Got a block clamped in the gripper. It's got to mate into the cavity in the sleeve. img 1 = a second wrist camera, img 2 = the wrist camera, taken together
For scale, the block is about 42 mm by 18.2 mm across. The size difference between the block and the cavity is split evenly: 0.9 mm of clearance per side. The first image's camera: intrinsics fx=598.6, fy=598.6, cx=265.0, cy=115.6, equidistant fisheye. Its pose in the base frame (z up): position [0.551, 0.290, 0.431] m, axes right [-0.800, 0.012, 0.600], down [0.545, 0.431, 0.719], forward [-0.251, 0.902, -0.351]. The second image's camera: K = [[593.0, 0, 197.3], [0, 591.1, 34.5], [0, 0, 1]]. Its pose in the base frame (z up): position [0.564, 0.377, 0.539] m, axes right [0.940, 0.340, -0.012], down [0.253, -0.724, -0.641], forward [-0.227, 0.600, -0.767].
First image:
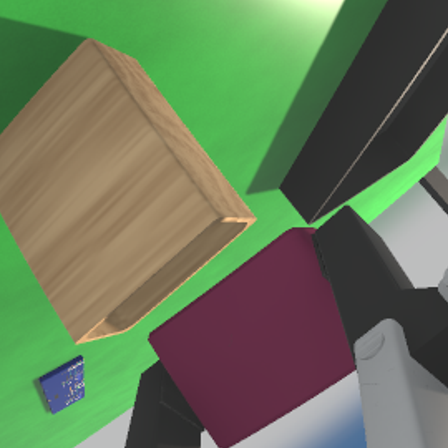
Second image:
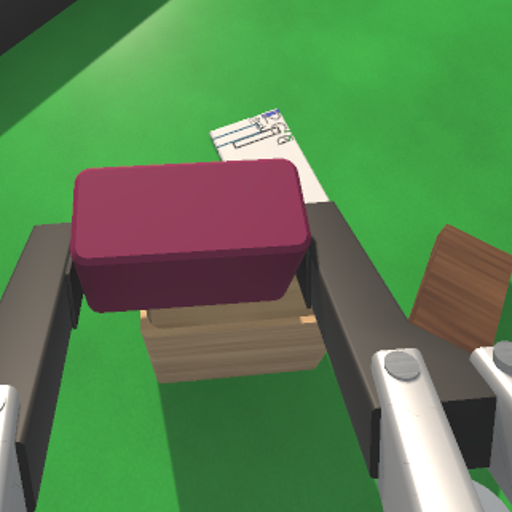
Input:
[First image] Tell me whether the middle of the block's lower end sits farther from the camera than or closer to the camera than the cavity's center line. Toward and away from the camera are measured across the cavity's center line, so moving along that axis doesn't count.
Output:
closer
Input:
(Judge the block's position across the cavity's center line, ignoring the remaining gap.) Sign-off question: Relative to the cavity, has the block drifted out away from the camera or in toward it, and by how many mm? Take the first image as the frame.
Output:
In toward the camera, 4.7 mm
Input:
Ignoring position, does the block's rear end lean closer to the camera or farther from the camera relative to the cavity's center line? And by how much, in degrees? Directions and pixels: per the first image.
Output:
farther, 1°
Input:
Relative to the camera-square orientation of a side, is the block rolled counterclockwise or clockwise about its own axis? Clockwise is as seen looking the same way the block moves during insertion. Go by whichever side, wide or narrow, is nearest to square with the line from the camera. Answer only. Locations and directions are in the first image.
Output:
counterclockwise
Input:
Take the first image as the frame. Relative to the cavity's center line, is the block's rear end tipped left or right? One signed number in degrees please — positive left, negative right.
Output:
3
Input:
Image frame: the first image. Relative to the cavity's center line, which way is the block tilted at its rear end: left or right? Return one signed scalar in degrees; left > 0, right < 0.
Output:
3
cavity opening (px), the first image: (166, 282)
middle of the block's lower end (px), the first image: (229, 282)
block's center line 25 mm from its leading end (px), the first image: (295, 378)
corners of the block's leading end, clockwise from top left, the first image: (145, 335), (289, 227), (312, 226), (181, 324)
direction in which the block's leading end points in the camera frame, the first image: [-0.56, -0.75, 0.34]
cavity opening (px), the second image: (240, 274)
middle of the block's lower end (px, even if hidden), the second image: (185, 263)
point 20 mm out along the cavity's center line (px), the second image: (245, 242)
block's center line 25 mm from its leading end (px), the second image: (189, 217)
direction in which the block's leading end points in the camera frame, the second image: [-0.04, 0.64, 0.76]
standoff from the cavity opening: 9.1 mm
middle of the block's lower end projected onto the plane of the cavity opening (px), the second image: (187, 277)
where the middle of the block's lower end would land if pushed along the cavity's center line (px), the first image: (205, 249)
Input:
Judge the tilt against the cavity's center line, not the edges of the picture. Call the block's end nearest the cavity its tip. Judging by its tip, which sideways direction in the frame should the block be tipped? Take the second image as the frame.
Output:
Right
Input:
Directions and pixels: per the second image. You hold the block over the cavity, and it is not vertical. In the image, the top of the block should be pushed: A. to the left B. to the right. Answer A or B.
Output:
A
